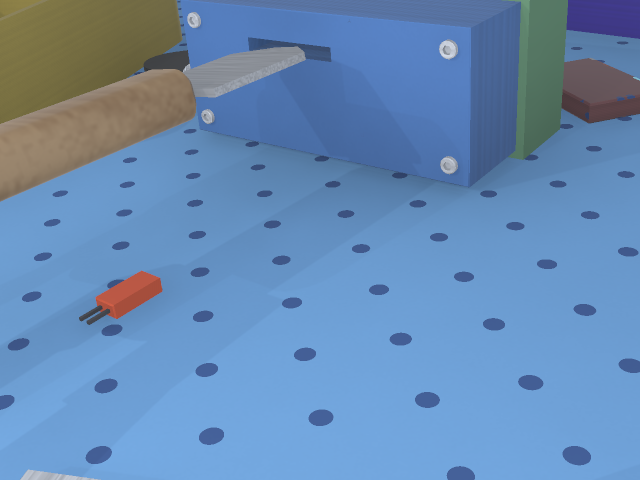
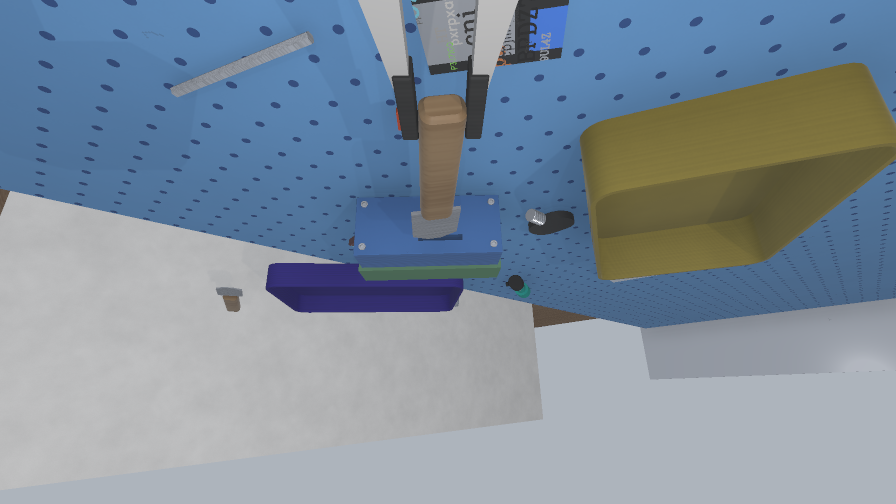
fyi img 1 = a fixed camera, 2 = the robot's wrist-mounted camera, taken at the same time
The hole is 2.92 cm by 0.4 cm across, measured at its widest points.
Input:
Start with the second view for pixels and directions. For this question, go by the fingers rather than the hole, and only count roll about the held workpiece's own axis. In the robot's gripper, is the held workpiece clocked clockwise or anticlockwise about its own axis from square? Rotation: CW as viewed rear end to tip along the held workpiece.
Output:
anticlockwise

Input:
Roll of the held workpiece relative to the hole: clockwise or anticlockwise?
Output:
anticlockwise

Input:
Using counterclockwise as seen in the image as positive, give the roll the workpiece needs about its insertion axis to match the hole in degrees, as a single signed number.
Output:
-8

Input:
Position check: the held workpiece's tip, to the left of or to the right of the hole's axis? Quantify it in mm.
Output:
left, 3.7 mm

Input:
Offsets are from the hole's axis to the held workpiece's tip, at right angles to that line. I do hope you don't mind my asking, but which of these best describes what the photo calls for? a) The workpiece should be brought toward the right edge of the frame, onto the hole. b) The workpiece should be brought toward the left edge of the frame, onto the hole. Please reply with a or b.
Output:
a

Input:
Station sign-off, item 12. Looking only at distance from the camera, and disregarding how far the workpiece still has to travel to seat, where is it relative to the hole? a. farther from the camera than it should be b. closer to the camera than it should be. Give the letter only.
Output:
b

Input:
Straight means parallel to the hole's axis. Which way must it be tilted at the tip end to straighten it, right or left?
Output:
right

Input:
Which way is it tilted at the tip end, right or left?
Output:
left
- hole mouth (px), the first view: (288, 49)
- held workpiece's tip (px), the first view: (286, 48)
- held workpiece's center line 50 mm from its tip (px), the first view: (143, 105)
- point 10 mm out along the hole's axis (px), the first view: (265, 58)
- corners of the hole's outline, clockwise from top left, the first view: (247, 37), (330, 47), (331, 62), (249, 50)
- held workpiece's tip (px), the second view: (434, 237)
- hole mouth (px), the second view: (440, 237)
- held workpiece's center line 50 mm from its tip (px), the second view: (436, 202)
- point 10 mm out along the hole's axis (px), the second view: (439, 231)
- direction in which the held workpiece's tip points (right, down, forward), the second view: [-0.07, 0.35, 0.93]
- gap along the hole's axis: 4.9 mm
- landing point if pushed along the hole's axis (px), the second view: (434, 240)
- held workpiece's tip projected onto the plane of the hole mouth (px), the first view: (298, 44)

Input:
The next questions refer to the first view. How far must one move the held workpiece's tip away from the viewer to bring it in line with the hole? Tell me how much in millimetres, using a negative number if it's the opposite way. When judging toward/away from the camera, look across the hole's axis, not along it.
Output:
4.0

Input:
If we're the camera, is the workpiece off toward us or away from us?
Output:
toward us
